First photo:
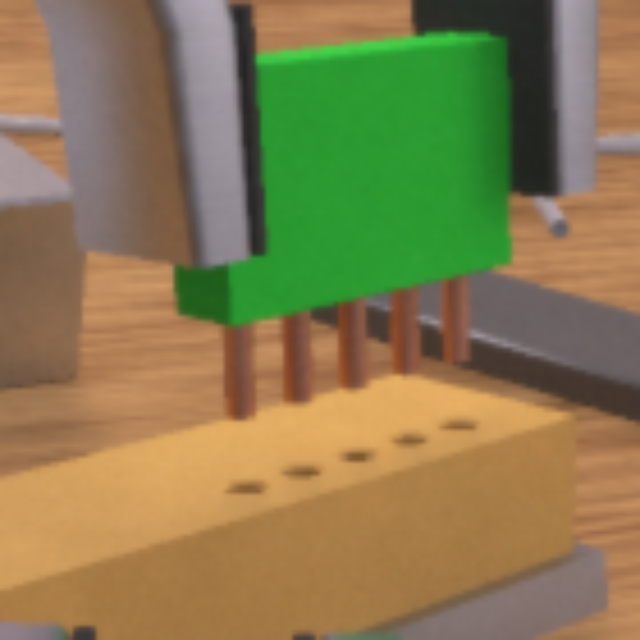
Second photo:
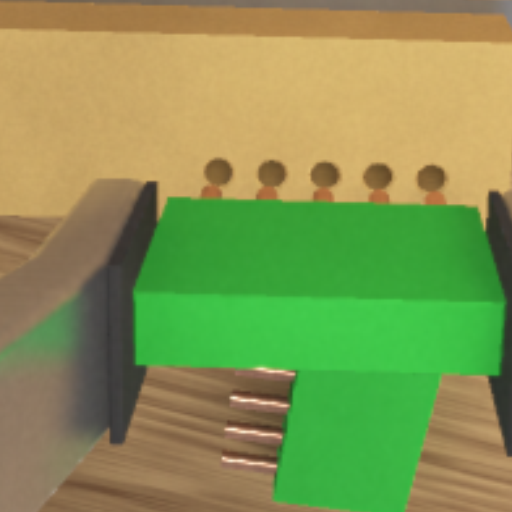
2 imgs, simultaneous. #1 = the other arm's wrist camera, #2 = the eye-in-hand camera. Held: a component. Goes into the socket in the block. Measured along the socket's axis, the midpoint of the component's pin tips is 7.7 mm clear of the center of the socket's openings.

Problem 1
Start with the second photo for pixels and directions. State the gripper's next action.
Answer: It's lined up and straight, so slide it straight in.
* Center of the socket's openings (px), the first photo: (355, 454)
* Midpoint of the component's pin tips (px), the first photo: (353, 386)
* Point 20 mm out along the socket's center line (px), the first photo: (351, 276)
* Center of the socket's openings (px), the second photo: (324, 176)
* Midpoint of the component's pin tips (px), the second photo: (323, 198)
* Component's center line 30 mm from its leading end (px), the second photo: (319, 304)
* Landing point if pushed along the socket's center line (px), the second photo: (323, 176)
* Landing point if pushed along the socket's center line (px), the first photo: (355, 454)
